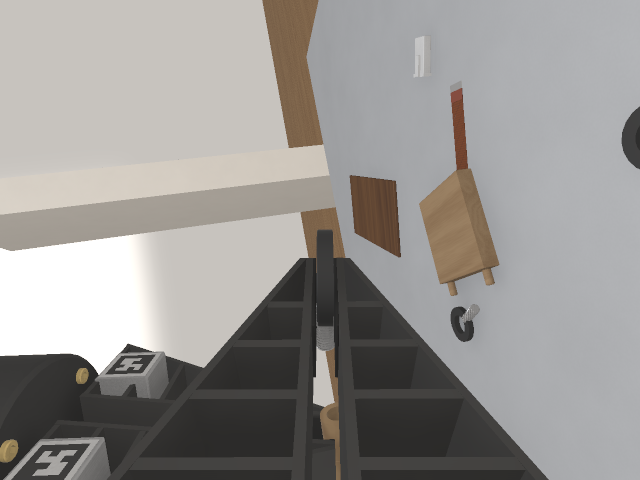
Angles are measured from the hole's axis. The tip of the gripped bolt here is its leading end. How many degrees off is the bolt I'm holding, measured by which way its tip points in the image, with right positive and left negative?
-5°

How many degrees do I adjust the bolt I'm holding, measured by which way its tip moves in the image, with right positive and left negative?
5°

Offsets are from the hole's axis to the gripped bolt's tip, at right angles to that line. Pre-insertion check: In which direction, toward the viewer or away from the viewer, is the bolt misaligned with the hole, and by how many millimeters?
Toward the viewer, 4.7 mm

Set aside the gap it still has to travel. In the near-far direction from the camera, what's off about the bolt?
It's too near the camera.

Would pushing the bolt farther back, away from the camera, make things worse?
No

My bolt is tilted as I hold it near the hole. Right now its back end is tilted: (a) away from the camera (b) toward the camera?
b

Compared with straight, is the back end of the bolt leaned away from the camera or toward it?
Toward the camera

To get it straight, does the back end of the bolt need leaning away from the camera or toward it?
Away from the camera
